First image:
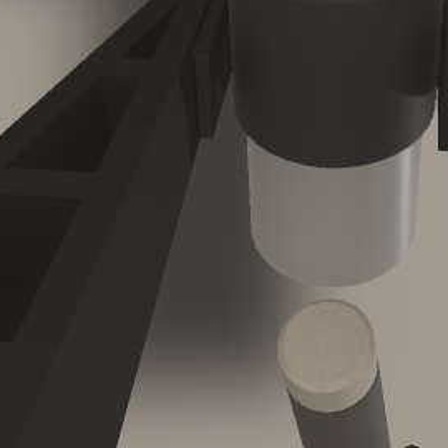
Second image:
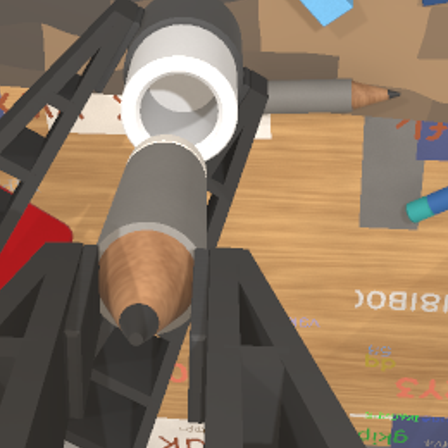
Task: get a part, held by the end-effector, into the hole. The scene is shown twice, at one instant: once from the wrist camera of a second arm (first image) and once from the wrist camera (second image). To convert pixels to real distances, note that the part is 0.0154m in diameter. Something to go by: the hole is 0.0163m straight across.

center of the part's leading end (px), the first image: (325, 341)
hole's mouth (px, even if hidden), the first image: (333, 223)
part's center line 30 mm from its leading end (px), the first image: (343, 424)
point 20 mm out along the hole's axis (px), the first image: (332, 312)
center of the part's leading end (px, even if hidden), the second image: (166, 173)
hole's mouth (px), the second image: (178, 113)
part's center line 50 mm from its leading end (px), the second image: (152, 247)
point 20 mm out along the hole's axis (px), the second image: (174, 150)
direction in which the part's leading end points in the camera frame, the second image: [0.02, -0.23, 0.97]
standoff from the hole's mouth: 0.0213 m
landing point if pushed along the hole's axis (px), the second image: (171, 131)
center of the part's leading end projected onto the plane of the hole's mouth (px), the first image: (326, 245)
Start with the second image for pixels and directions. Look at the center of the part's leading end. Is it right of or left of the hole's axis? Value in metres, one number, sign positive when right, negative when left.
-0.0011
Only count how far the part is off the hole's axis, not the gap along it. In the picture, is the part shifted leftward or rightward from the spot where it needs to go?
It's shifted leftward.
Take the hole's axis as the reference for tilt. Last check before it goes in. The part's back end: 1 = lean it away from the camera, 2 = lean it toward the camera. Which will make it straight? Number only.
1
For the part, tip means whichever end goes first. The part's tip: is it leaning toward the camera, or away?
away
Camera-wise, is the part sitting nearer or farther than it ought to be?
farther
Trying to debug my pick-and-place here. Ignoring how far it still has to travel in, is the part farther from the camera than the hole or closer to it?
Farther
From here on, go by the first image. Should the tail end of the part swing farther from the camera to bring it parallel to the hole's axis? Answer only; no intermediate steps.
no
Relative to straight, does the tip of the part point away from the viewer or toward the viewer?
toward
